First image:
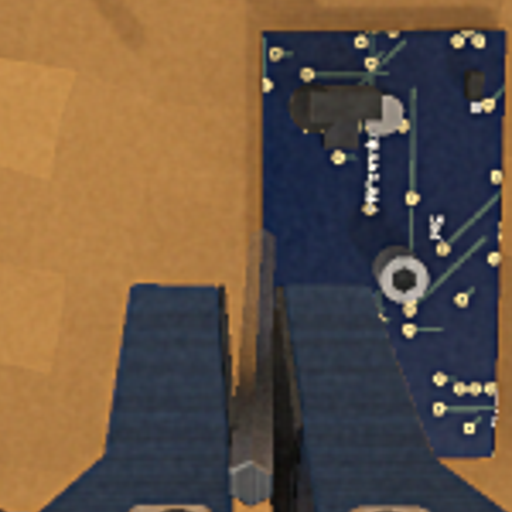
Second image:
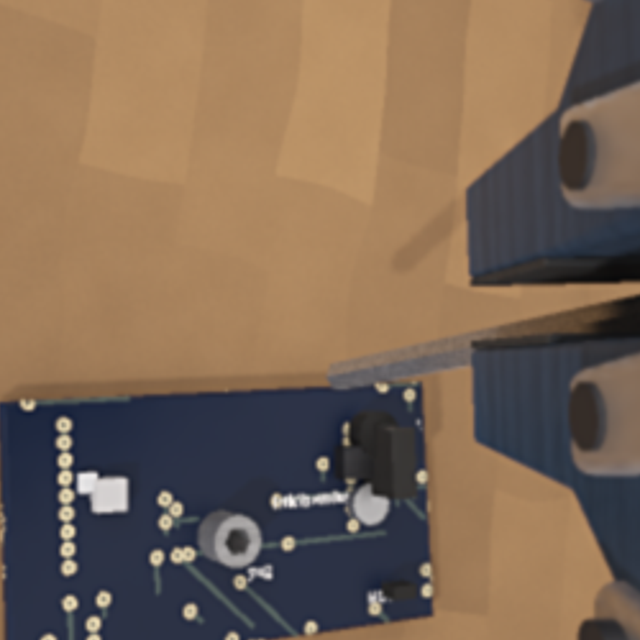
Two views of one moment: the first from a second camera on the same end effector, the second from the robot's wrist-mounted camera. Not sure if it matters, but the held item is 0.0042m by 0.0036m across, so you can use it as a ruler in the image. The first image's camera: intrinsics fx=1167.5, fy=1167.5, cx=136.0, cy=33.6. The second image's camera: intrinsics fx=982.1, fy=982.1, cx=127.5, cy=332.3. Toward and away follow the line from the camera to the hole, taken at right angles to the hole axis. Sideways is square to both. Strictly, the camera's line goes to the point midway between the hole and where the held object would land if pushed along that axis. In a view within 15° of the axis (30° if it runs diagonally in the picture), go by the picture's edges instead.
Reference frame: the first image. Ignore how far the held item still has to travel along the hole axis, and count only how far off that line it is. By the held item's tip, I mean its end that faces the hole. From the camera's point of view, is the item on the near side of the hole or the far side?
The near side.
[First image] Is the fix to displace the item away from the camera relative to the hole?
Yes
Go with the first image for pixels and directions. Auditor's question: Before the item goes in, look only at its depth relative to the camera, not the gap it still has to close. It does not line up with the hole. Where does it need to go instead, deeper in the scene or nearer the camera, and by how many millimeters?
Deeper in the scene, 20.0 mm
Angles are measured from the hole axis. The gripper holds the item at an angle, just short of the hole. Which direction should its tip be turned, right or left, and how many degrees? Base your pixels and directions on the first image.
Left, 4.9 degrees
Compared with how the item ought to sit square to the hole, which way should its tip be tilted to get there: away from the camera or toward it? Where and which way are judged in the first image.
Toward it
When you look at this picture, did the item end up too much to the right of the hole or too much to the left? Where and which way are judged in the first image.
left
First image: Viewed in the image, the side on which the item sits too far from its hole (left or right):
Left
